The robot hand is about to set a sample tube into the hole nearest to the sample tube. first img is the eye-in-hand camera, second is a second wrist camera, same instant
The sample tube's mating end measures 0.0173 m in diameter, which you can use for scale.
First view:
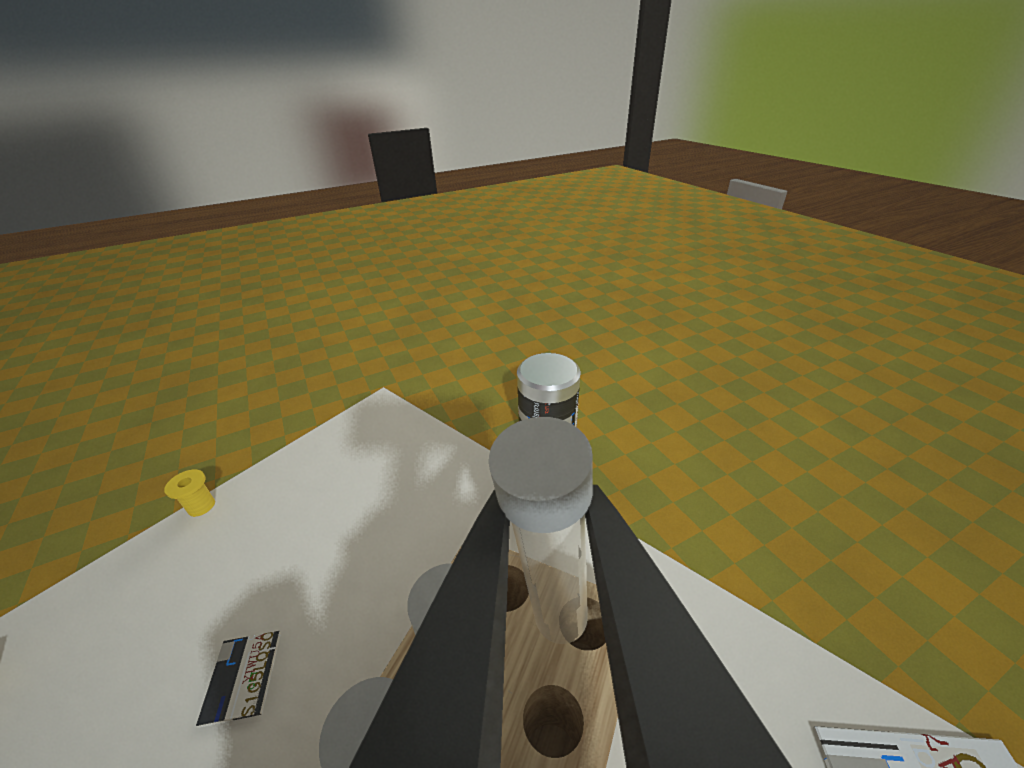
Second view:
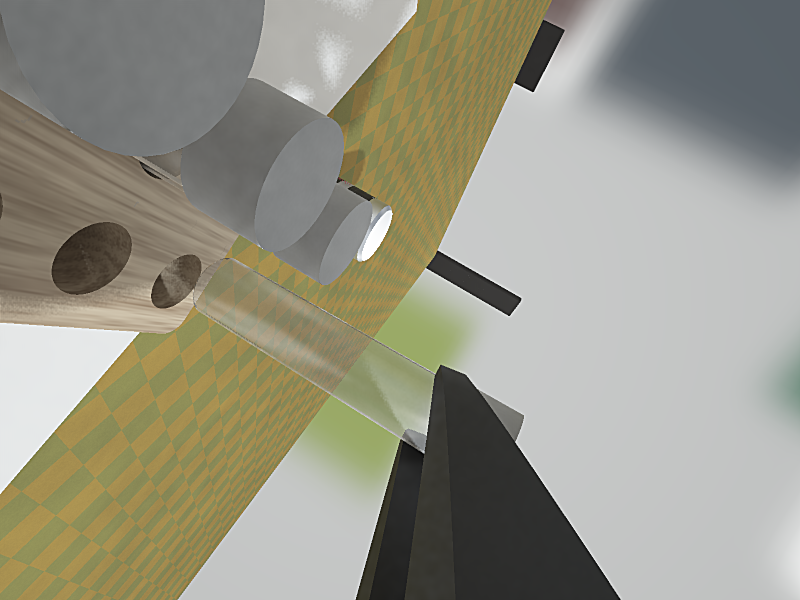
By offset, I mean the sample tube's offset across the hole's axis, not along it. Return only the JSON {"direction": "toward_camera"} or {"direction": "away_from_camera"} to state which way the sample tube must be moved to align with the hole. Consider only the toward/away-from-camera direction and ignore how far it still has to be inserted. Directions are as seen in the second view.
{"direction": "away_from_camera"}

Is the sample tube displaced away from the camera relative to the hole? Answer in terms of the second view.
No

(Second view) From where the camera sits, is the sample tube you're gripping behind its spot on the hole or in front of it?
In front

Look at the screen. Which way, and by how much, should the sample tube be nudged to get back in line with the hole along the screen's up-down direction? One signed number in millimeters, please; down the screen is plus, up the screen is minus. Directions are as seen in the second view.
+5 mm

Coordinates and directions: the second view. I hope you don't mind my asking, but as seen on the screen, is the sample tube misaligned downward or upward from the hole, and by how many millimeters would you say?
Upward, 5 mm

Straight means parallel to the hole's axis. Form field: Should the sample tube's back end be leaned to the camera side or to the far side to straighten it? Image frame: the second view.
The back end should be leaned 8° to the far side.
